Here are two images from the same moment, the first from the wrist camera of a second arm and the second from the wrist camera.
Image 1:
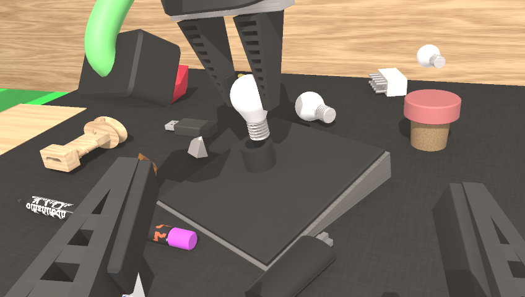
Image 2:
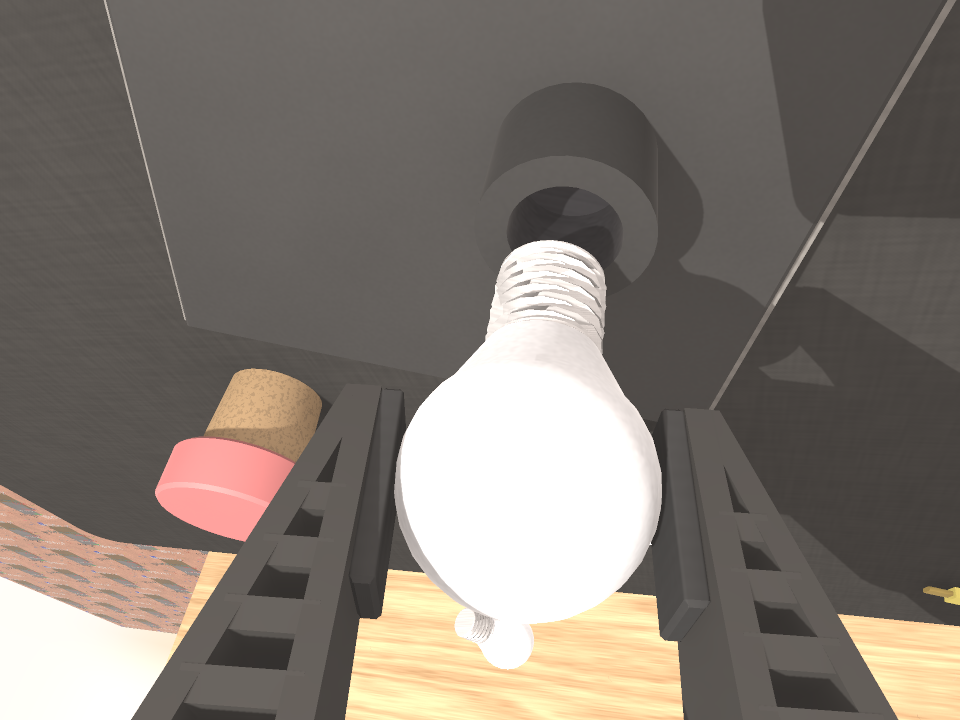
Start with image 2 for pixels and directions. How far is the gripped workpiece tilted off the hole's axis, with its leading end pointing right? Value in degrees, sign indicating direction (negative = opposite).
-1

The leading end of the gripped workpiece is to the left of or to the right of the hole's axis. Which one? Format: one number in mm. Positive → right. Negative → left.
-0.8

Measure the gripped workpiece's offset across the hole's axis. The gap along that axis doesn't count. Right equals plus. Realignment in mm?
0.8 mm

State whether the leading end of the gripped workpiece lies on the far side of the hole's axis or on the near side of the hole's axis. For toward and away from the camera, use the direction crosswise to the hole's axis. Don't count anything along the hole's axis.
far side

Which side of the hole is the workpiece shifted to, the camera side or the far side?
The far side, 4.9 mm.

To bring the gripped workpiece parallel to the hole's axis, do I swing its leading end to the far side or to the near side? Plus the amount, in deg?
far side, 2 degrees

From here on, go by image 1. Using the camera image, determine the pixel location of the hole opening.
(255, 142)

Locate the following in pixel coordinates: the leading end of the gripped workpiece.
(259, 135)

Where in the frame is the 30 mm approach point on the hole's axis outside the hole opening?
(245, 103)

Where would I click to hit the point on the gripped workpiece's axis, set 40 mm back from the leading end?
(247, 81)

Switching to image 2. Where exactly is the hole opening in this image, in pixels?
(564, 235)

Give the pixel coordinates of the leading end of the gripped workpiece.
(551, 279)

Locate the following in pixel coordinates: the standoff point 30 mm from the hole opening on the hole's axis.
(538, 425)

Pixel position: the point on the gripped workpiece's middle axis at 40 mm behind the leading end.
(515, 573)

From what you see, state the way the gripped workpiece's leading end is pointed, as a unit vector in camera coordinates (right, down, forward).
[0.15, -0.75, 0.64]

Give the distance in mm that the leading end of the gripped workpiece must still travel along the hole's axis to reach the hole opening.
2.8 mm

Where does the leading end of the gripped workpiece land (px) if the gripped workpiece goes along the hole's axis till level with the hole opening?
(553, 265)

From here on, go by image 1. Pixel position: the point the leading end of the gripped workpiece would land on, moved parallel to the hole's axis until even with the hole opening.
(260, 139)

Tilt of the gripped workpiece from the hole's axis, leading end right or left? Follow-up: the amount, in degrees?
left, 1 degree
